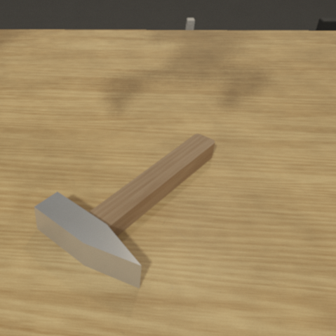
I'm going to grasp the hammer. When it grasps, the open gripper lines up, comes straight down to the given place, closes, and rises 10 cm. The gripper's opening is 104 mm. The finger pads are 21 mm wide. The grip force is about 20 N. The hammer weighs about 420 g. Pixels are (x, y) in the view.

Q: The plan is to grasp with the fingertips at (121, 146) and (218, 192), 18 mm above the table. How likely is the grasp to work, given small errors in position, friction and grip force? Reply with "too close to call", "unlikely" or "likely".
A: too close to call
